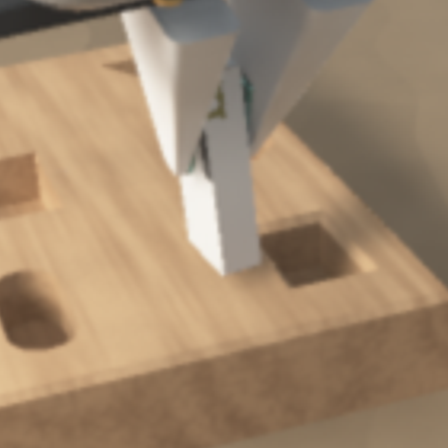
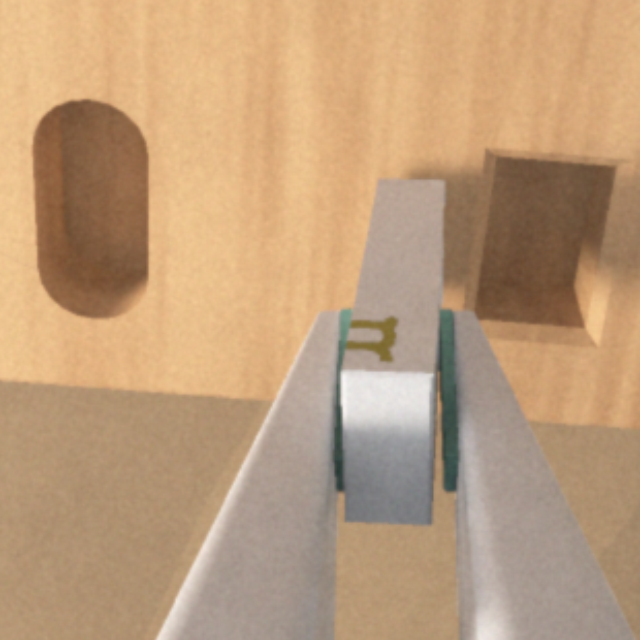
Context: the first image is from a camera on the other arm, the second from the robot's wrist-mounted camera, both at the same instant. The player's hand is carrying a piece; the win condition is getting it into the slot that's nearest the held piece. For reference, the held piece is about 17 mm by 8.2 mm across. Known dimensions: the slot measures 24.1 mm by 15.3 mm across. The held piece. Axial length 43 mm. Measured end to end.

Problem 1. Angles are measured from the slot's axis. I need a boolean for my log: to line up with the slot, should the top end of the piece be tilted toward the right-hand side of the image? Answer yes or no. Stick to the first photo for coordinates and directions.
yes

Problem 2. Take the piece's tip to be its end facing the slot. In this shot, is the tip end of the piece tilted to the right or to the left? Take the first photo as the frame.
It's tilted to the right.

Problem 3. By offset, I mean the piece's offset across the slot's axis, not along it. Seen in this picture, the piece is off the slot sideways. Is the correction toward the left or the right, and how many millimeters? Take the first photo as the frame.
Toward the right, 16.8 mm

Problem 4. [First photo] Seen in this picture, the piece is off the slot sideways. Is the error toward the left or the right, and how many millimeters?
Toward the left, 16.8 mm

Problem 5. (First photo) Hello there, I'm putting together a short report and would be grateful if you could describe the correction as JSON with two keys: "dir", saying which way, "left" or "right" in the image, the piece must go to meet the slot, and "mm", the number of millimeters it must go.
{"dir": "right", "mm": 16.8}

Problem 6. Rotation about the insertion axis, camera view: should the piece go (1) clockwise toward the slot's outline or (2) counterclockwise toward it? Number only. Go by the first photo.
1

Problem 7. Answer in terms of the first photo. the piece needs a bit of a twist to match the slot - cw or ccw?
cw

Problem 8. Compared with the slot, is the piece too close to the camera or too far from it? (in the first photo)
Too close

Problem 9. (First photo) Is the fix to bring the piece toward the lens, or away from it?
Away from the lens, 4.8 mm.

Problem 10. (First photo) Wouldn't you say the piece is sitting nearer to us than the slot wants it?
Yes
